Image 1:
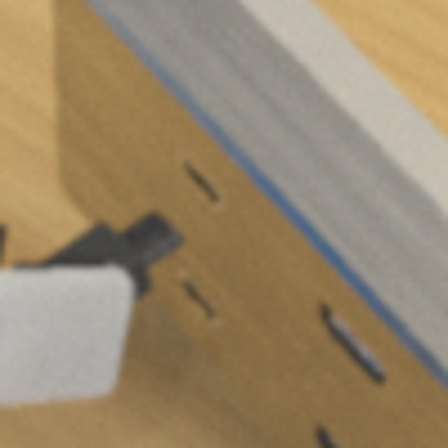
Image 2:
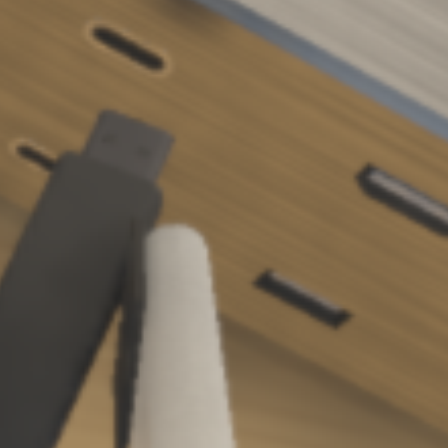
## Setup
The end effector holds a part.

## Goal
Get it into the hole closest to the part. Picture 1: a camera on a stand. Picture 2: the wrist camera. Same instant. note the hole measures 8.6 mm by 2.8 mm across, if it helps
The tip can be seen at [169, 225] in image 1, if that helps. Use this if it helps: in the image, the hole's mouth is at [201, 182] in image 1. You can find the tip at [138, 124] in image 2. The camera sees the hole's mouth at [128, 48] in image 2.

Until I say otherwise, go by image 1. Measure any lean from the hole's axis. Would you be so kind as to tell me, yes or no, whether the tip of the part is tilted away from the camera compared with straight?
No
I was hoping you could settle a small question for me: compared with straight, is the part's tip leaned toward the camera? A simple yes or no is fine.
Yes
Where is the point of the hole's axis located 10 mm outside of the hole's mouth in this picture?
[142, 212]
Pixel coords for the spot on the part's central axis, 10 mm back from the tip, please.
[111, 265]
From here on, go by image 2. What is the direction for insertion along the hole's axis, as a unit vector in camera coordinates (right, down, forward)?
[0.36, -0.80, 0.47]
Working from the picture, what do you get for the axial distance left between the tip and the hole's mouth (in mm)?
8.3 mm
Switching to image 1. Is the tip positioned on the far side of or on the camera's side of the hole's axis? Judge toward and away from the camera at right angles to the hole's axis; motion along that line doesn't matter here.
Camera's side
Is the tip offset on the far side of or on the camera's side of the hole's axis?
Camera's side
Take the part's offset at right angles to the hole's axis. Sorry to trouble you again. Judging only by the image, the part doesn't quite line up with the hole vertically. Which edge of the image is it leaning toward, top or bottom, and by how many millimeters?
Bottom, 3.3 mm
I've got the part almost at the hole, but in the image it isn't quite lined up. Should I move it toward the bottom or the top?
top
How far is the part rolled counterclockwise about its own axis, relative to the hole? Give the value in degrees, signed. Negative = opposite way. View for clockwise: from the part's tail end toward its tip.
15
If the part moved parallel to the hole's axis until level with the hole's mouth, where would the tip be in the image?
[218, 200]
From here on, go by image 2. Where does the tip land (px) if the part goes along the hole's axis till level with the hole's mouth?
[163, 66]
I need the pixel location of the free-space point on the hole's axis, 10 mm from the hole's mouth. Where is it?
[96, 118]
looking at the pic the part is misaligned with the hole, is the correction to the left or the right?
to the left
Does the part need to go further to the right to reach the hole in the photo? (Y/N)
N
